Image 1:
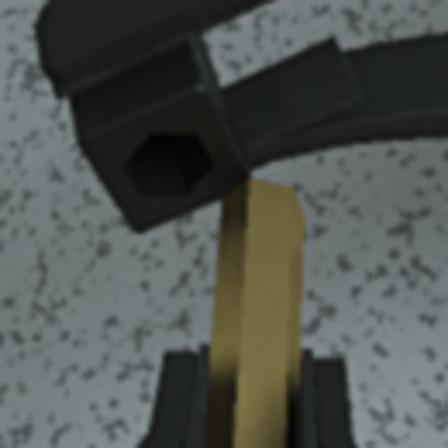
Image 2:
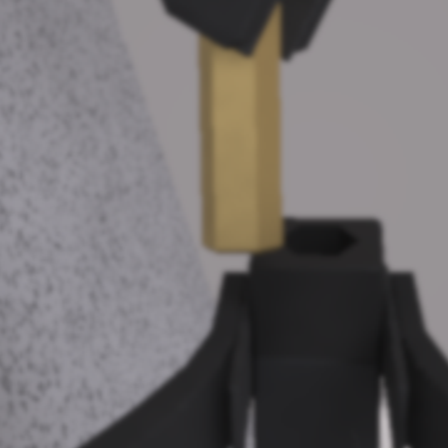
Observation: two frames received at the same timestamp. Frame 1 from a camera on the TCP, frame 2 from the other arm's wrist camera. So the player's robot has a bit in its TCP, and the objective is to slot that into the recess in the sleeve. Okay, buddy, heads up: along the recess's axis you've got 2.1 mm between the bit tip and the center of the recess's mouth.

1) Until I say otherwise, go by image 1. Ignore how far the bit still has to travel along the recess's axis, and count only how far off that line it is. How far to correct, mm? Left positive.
8.9 mm

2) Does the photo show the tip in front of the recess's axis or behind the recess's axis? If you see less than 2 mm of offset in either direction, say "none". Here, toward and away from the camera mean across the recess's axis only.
behind

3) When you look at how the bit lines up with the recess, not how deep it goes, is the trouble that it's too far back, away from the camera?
Yes

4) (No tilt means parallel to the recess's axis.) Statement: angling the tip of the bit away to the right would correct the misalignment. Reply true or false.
false

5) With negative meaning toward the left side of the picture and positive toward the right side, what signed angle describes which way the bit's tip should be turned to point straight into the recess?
-16°

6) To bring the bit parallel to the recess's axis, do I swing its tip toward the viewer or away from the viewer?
away

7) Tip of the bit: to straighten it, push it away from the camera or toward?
Away

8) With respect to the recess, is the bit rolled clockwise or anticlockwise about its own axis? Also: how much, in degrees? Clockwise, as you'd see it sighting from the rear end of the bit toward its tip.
2 degrees clockwise
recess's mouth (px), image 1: (169, 165)
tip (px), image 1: (263, 202)
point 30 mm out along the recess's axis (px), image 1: (225, 367)
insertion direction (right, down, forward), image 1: [-0.25, -0.68, 0.68]
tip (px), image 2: (242, 249)
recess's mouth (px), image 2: (318, 240)
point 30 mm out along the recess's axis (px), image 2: (318, 7)
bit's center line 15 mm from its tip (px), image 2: (240, 125)
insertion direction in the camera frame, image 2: [0.00, 0.93, 0.36]
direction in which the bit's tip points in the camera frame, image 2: [0.01, 1.00, 0.07]
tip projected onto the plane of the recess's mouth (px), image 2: (242, 265)
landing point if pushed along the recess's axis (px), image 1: (258, 190)

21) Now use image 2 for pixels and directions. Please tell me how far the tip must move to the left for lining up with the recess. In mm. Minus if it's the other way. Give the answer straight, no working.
-9.5

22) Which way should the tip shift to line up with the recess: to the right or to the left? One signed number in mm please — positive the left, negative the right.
-9.5
